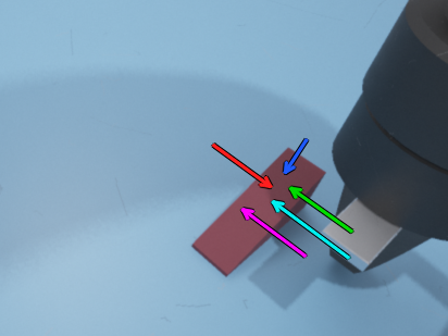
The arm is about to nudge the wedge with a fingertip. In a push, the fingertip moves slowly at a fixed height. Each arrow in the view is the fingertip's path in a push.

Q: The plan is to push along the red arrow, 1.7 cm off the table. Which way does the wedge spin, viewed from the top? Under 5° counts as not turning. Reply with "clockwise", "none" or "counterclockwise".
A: clockwise
